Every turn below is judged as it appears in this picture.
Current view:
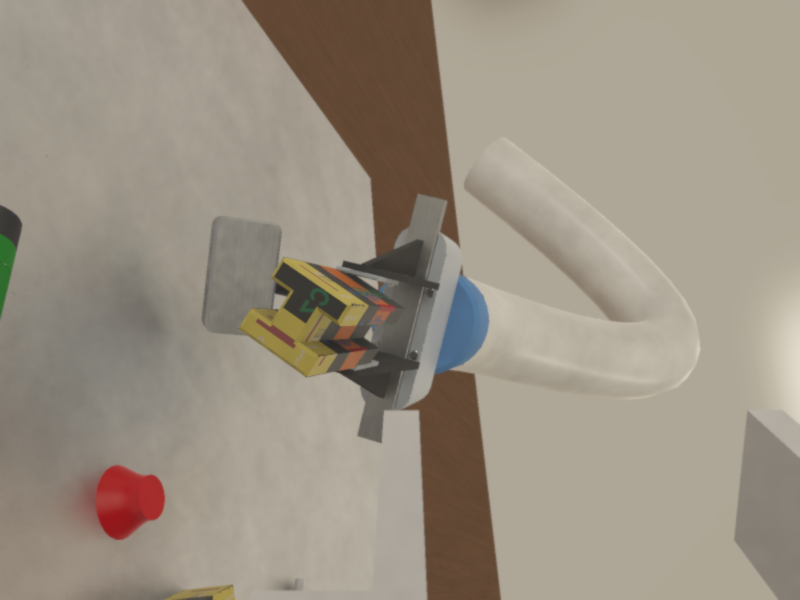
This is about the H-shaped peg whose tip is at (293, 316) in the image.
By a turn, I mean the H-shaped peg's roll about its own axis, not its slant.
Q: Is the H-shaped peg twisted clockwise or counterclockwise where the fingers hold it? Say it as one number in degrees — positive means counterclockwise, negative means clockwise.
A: -19

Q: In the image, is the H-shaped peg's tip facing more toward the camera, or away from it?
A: Toward
